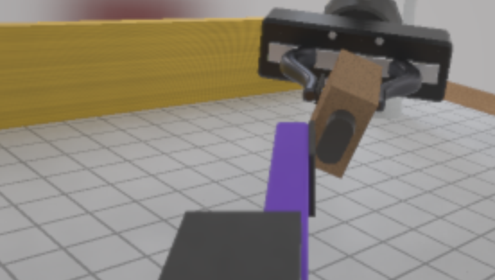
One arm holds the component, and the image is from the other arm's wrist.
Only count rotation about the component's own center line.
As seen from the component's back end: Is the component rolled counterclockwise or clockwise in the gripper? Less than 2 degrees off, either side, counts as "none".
counterclockwise
